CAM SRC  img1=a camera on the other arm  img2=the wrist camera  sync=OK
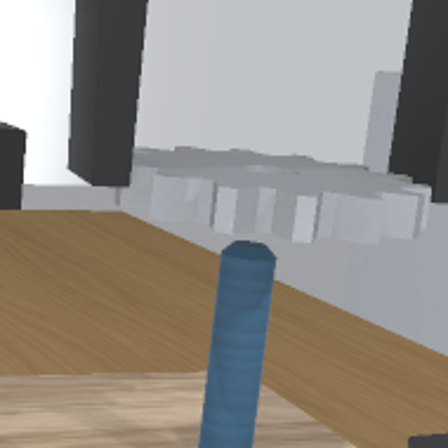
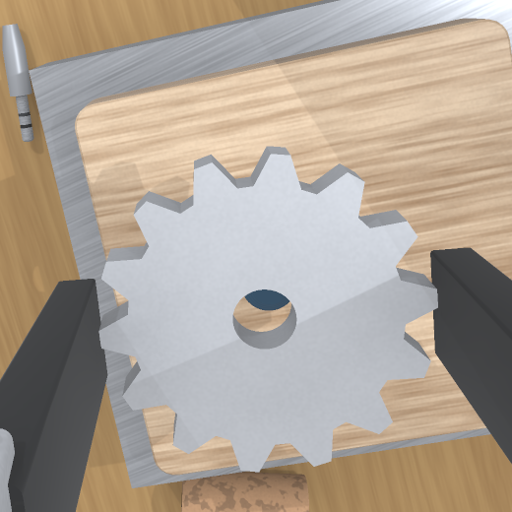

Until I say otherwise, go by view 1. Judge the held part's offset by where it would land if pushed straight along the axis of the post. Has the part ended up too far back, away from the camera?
Yes
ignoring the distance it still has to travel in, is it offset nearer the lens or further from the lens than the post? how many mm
further from the lens, 1.0 mm
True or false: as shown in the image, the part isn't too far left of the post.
True
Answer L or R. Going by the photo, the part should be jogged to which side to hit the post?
L
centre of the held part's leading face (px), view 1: [264, 210]
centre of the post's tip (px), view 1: [250, 244]
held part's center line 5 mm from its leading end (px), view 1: [268, 183]
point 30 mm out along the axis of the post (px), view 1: [269, 82]
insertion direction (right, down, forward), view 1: [-0.09, 0.97, 0.23]
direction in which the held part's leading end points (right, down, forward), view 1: [-0.09, 0.97, 0.23]
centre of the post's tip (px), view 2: [269, 288]
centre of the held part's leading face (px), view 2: [261, 303]
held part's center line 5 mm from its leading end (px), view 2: [263, 313]
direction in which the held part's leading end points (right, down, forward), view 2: [0.09, -0.19, 0.98]
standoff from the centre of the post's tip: 6.5 mm
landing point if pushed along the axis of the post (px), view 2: [258, 290]
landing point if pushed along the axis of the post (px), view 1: [260, 244]
